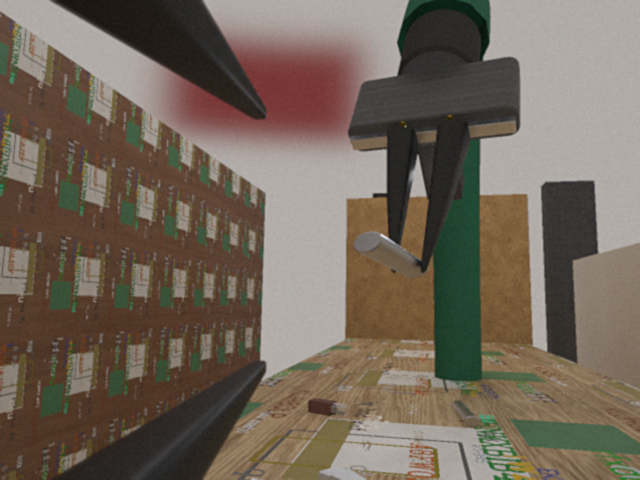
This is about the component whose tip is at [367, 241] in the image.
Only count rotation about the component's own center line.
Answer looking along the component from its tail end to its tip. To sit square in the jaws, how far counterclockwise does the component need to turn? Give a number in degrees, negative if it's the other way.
+15
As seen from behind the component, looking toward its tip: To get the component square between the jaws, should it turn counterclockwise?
yes
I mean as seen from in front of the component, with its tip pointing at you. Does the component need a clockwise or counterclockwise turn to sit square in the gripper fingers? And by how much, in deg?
clockwise, 15°
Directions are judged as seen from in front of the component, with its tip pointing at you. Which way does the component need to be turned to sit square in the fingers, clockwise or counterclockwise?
clockwise
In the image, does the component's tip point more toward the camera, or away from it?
toward
